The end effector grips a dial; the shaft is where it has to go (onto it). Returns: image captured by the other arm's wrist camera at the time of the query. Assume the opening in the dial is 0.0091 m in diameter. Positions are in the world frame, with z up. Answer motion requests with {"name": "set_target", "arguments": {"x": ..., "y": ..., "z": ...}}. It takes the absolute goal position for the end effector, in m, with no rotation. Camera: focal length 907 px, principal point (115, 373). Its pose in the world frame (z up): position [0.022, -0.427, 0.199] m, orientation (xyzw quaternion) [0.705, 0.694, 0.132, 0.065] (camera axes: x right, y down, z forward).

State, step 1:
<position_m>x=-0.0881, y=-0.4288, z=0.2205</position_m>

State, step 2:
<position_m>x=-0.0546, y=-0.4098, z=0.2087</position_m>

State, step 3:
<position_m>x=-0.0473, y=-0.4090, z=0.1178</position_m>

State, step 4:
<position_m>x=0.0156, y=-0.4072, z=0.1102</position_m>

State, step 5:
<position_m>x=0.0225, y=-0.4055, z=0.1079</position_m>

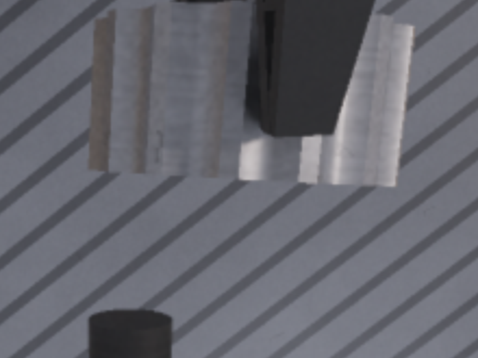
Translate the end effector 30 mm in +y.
{"name": "set_target", "arguments": {"x": 0.0225, "y": -0.3755, "z": 0.1079}}
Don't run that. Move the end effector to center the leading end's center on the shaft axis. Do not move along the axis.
{"name": "set_target", "arguments": {"x": 0.0225, "y": -0.4162, "z": 0.1071}}
